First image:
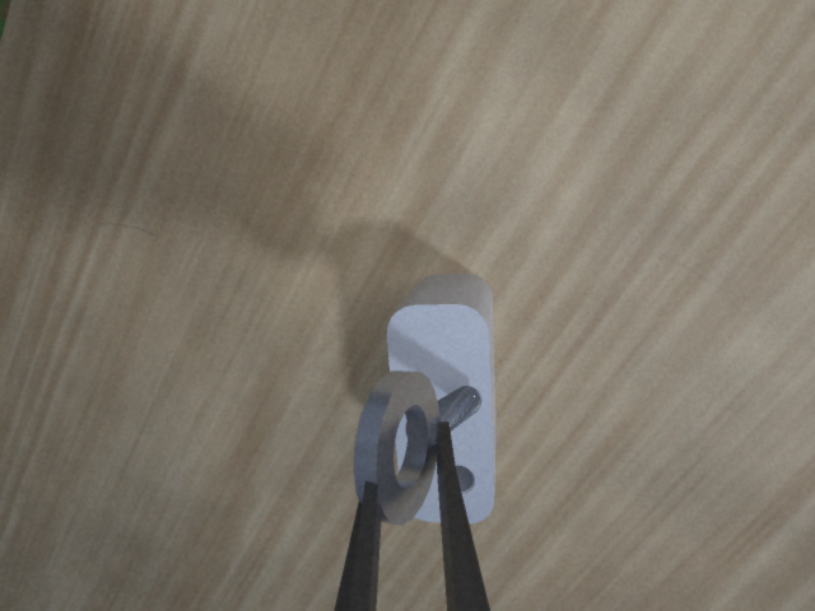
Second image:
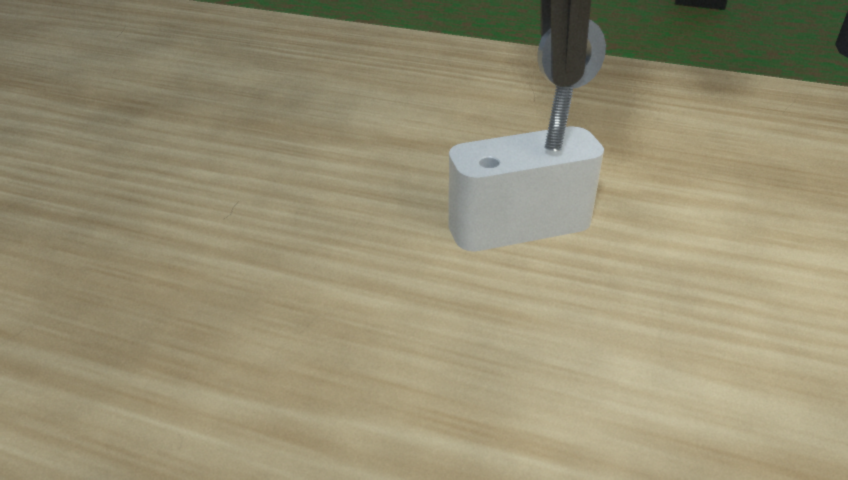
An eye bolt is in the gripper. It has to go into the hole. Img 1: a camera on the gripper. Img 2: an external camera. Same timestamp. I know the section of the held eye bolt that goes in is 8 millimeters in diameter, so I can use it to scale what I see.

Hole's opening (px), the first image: (458, 479)
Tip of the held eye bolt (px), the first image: (468, 399)
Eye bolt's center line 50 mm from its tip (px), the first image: (381, 458)
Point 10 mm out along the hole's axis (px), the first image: (455, 500)
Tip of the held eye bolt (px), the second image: (552, 148)
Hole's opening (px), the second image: (489, 161)
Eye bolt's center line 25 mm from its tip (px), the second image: (563, 92)
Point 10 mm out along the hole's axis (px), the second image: (490, 142)
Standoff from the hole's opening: 4.4 mm
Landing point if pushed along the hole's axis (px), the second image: (551, 157)
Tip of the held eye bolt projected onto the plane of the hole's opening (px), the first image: (469, 392)
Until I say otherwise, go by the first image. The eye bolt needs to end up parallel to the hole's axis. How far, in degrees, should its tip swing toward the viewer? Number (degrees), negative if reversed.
10
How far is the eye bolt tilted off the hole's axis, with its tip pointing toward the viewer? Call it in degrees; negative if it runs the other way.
-10
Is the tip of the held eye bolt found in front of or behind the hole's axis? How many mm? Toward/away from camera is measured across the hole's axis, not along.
In front, 28.3 mm
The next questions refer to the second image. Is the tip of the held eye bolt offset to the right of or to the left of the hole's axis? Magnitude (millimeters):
Right, 27.3 mm
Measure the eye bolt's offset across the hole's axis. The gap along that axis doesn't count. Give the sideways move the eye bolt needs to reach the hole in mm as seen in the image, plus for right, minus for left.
-27.3 mm
